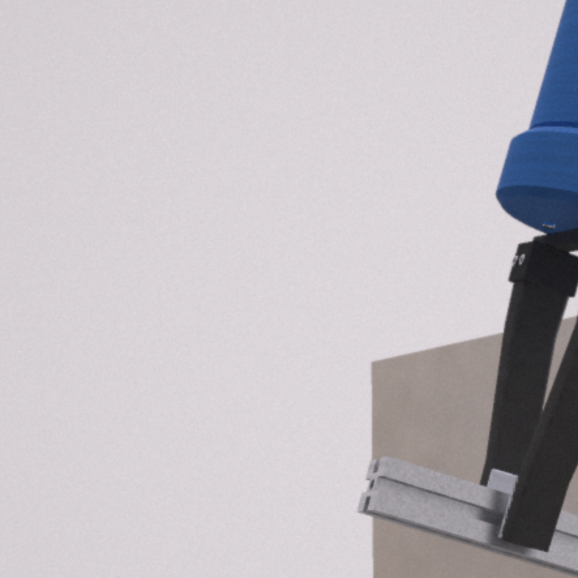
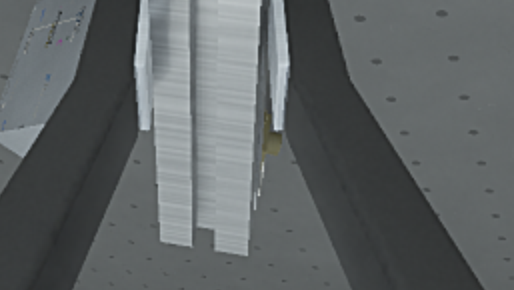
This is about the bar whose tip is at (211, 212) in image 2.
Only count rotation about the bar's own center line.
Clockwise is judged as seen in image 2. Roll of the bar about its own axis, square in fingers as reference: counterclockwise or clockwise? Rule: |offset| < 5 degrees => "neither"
Clockwise
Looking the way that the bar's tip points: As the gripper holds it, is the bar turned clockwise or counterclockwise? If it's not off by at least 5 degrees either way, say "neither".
Clockwise
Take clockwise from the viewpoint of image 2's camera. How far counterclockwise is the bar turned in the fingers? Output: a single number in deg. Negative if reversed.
-10
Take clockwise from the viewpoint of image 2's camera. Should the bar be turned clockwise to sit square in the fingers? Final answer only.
No
